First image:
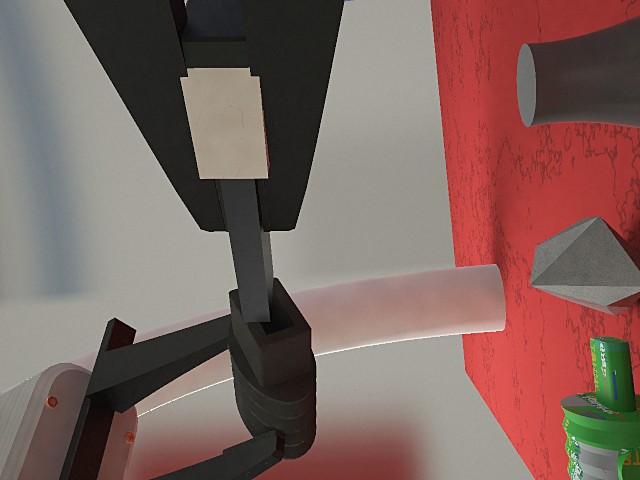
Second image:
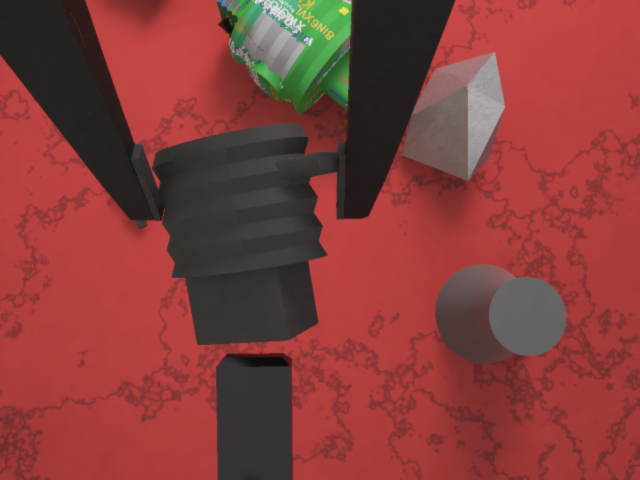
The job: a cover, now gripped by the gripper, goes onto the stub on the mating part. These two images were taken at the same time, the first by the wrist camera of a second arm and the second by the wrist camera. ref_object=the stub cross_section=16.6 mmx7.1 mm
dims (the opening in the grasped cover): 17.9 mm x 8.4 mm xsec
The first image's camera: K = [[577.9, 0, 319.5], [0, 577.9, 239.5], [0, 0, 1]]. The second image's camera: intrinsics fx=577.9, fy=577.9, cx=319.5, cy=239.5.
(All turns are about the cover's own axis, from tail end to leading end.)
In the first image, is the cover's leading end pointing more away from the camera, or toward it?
toward
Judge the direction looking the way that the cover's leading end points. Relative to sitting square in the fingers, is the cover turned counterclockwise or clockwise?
clockwise
